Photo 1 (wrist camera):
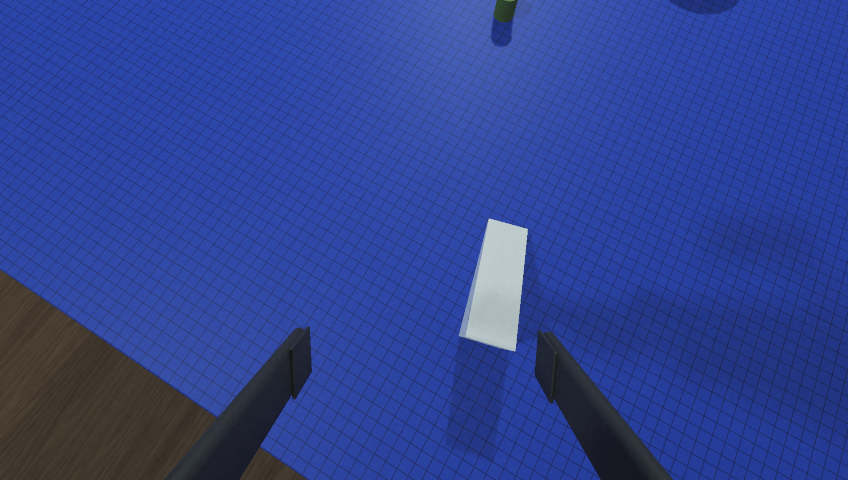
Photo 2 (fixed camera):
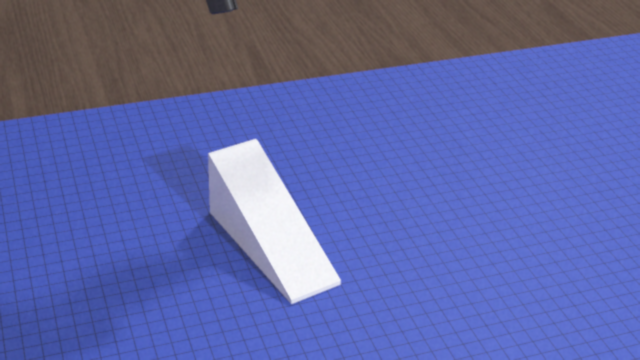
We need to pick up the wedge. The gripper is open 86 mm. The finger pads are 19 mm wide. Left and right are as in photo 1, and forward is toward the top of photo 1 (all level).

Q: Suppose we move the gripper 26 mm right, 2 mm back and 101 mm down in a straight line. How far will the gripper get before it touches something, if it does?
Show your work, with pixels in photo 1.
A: Path of the gripper's tip: (423, 350) to (463, 346)
Height above the table: 131 mm to 30 mm
Nothing is in the way.
Answer: All the way
